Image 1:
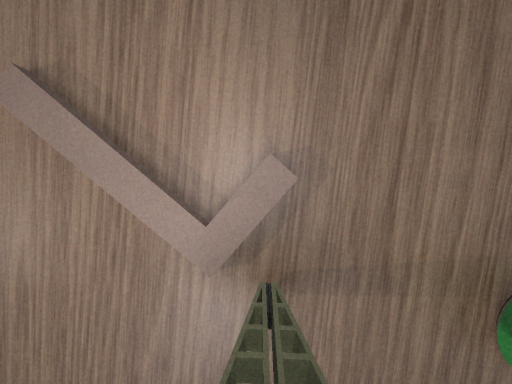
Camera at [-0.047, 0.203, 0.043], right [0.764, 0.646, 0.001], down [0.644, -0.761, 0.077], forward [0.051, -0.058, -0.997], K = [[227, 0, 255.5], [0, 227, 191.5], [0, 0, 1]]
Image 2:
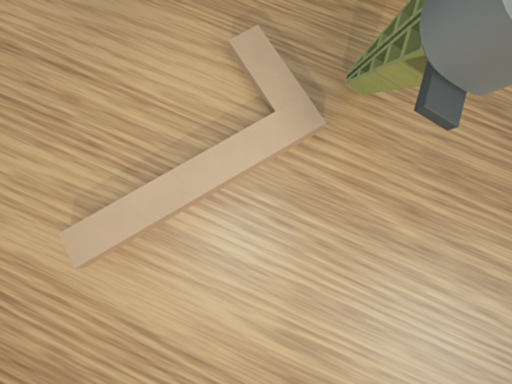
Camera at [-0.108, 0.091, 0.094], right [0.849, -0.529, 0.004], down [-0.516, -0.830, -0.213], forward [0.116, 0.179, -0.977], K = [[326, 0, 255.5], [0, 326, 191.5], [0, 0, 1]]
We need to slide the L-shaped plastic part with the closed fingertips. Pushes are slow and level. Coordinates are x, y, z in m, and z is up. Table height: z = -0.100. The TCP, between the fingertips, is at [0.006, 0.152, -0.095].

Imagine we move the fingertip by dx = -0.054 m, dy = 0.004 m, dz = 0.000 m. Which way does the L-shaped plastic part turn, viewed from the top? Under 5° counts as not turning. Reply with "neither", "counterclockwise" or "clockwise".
neither
